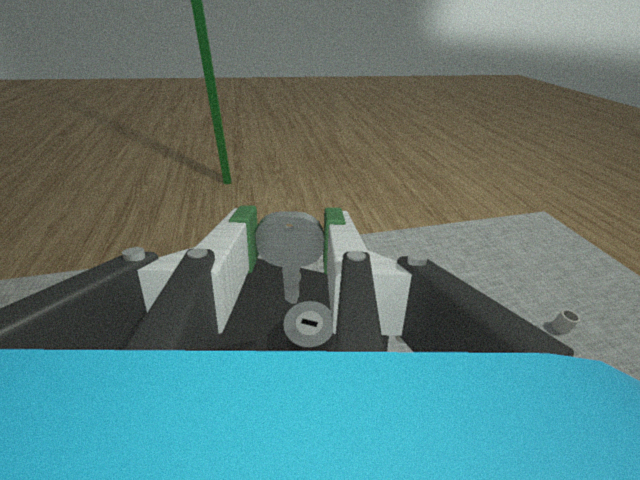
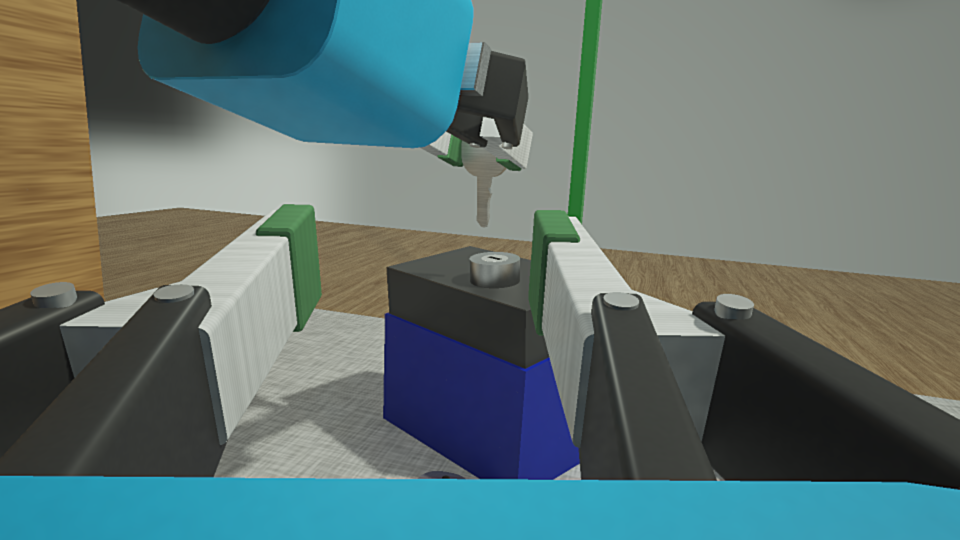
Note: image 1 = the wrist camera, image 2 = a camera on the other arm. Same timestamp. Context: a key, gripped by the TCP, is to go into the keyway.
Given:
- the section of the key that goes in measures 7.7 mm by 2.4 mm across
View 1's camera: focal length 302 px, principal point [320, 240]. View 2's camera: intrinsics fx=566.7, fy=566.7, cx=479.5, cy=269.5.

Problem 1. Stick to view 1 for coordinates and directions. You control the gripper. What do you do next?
Tilt the key's rear end 2° towards the camera, pivoting on its tip. Twist it 16° clockwise, as seen from its rear end. Move the key 7.0 mm right and 2.9 mm towards the camera. Then slide it straight in.
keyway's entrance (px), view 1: [309, 322]
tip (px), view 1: [293, 301]
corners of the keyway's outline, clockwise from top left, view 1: [302, 318], [318, 322], [316, 327], [300, 323]
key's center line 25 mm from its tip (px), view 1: [291, 264]
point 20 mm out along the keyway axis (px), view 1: [308, 299]
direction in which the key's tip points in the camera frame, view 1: [-0.02, 0.75, 0.66]
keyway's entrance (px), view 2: [494, 258]
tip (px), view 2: [484, 226]
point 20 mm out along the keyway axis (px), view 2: [494, 220]
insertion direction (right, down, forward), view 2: [0.02, 0.96, 0.28]
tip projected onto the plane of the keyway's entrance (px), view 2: [484, 255]
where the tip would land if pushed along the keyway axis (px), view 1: [295, 318]
